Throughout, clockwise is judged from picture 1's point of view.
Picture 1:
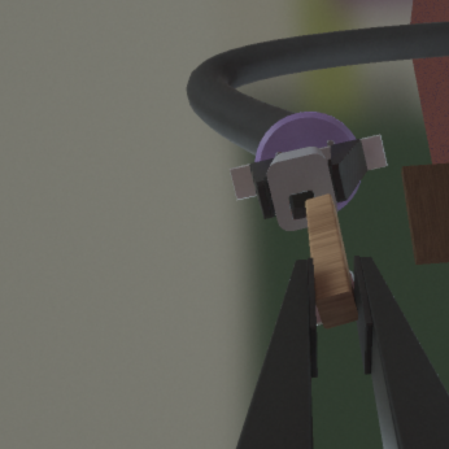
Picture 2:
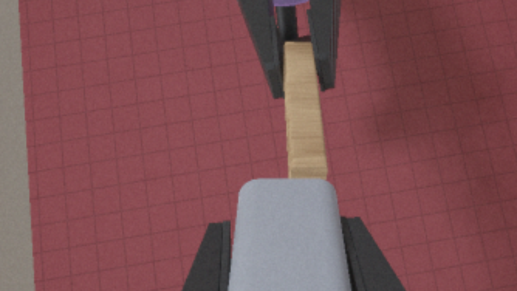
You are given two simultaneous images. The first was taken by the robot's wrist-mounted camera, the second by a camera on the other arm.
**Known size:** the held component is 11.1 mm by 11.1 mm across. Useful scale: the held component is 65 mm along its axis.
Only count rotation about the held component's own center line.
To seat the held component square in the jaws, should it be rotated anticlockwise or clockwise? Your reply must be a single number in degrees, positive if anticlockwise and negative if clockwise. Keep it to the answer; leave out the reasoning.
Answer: -15

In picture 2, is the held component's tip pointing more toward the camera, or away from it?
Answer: Toward
